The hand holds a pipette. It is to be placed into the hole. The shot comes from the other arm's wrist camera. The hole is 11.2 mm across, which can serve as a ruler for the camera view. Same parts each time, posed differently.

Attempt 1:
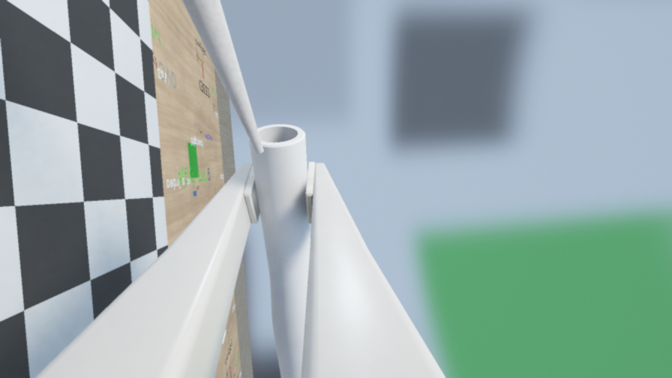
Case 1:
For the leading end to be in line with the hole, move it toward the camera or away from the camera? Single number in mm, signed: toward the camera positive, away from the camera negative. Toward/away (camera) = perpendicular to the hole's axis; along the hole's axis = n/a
-12.7
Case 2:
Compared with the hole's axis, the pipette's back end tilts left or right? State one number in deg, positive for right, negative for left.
-12
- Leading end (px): (260, 151)
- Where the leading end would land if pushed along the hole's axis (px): (260, 156)

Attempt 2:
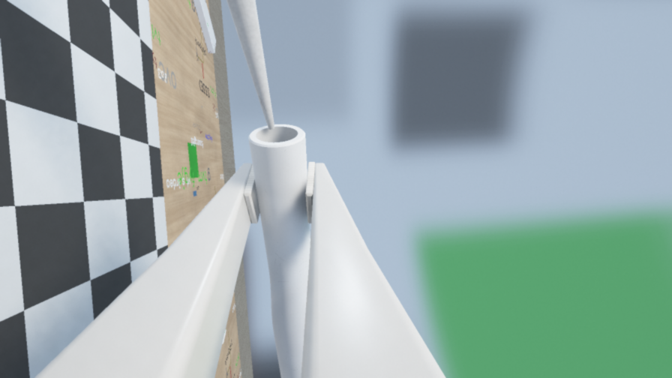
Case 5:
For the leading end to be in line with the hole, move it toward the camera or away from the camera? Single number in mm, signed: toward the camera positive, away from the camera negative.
3.7
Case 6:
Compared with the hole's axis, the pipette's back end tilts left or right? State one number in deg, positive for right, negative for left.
-7
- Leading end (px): (271, 128)
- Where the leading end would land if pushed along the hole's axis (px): (271, 129)

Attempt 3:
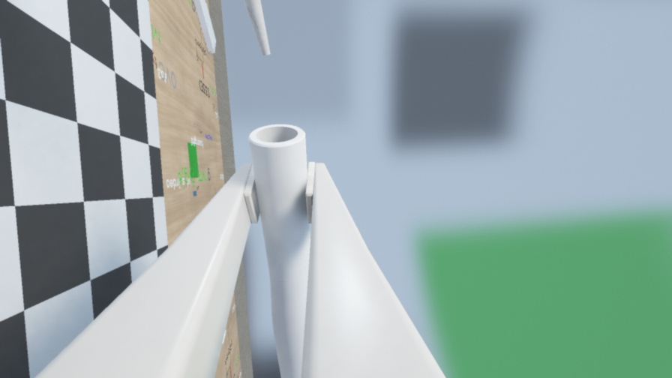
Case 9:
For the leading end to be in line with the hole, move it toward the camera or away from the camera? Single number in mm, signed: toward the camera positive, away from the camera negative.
-4.6
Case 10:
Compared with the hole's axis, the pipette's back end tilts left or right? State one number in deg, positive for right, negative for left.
-9
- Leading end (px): (266, 54)
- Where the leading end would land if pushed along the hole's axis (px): (275, 141)

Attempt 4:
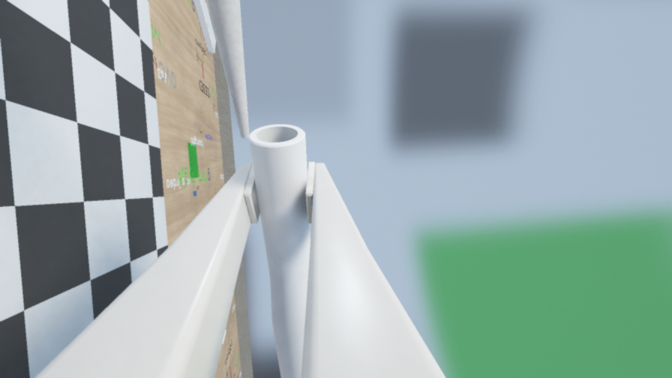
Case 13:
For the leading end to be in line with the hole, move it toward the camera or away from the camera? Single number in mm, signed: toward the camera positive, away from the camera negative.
-15.4
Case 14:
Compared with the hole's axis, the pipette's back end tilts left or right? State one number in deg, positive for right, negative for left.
0
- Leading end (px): (245, 136)
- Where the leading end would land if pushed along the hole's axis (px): (249, 163)

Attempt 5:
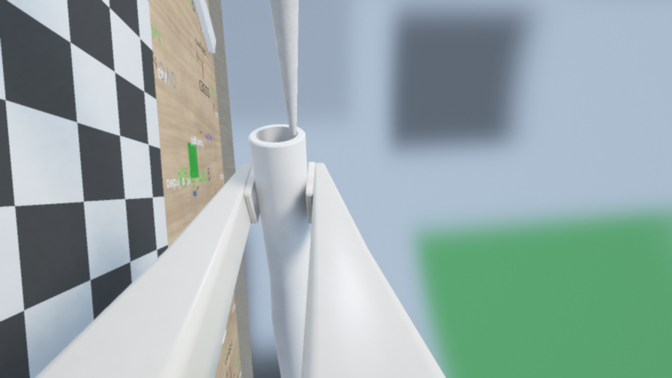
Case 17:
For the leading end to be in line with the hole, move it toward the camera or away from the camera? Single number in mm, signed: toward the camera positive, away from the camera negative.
-1.1
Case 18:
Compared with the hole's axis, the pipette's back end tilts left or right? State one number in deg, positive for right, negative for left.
0
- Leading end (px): (293, 134)
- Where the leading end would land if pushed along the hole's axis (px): (293, 134)

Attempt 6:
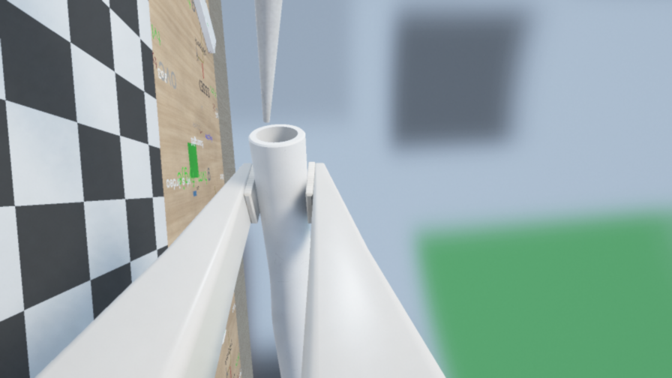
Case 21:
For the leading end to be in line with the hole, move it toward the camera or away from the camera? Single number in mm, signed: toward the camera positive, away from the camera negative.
4.9
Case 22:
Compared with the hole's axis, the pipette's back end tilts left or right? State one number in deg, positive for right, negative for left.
7
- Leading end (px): (266, 121)
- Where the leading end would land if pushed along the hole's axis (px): (267, 127)

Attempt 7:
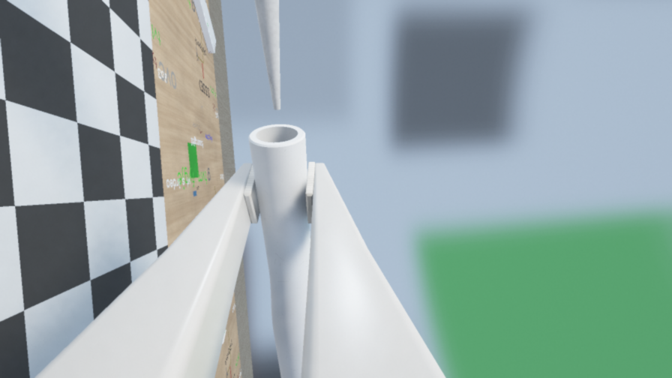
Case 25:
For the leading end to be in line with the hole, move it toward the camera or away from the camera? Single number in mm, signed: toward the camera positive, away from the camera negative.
3.5
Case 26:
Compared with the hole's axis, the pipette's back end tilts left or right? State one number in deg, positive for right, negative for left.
0
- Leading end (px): (277, 108)
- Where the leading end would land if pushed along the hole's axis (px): (279, 128)

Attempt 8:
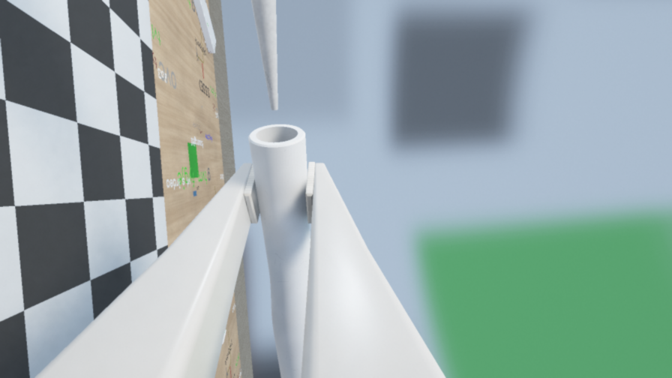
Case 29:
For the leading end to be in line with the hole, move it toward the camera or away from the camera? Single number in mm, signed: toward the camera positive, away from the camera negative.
0.0
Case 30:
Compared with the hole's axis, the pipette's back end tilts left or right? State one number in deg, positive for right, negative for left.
0
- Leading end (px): (274, 109)
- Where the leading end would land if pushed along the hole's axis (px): (277, 134)
